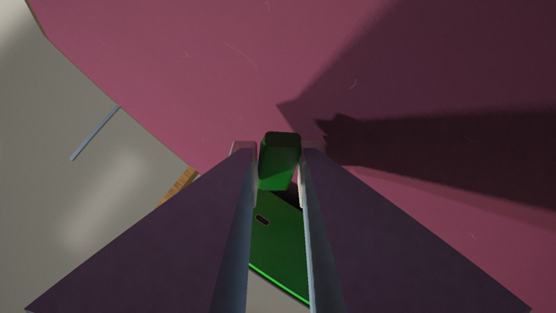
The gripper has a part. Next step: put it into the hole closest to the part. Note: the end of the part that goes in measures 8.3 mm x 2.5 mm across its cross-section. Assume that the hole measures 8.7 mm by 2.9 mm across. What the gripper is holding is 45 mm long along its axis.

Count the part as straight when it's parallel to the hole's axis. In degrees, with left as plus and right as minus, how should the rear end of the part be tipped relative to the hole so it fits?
+6°
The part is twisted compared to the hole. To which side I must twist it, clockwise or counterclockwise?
Clockwise
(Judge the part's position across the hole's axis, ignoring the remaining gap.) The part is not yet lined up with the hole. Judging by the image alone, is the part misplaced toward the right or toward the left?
Toward the right
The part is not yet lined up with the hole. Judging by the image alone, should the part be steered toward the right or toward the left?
Toward the left
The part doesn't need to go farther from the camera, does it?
No, it doesn't.
